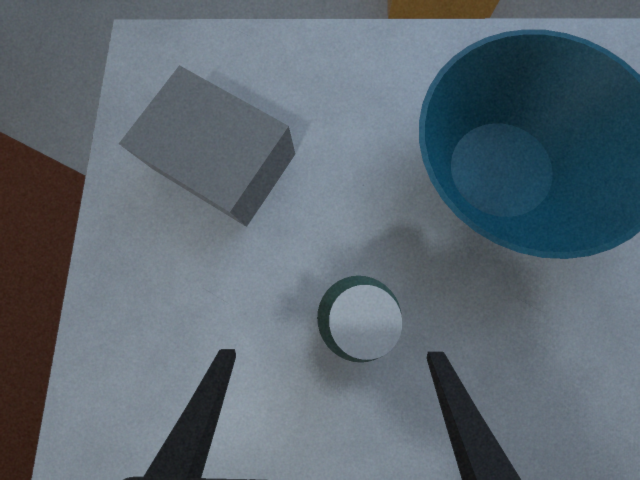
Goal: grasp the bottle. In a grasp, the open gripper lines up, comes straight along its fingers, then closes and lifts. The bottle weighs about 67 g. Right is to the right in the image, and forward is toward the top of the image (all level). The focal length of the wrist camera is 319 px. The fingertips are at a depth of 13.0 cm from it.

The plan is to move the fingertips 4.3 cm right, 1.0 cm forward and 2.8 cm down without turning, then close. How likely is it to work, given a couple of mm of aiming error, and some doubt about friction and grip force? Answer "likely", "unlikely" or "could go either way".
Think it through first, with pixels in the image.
Open fingertips: (338, 322) and (497, 323)
Their height above the table: 5.2 cm
Way in: a finger hits the bottle at (339, 350).
Answer: unlikely

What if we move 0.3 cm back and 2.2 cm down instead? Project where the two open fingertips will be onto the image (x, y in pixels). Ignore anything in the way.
(248, 351) and (413, 353)

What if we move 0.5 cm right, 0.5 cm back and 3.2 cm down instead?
(262, 353) and (418, 354)

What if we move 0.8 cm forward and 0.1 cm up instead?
(235, 332) and (426, 334)
